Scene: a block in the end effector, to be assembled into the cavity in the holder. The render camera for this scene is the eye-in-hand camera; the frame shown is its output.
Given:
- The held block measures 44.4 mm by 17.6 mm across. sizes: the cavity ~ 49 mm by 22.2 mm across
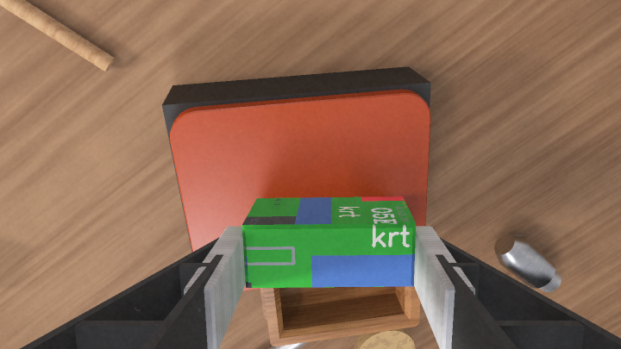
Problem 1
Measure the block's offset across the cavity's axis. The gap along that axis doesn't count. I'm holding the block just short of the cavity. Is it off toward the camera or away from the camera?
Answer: It's off toward the camera.

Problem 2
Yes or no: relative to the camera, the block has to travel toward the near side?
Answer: No

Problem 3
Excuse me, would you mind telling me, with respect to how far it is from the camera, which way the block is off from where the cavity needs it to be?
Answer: Too near the camera

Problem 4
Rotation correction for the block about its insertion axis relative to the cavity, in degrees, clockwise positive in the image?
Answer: -3

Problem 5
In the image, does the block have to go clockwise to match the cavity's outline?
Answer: No.

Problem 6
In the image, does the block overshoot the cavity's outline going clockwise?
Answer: Yes.

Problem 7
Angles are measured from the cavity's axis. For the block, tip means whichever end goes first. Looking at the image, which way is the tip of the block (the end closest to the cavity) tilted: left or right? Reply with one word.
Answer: right

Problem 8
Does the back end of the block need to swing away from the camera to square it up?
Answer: Yes
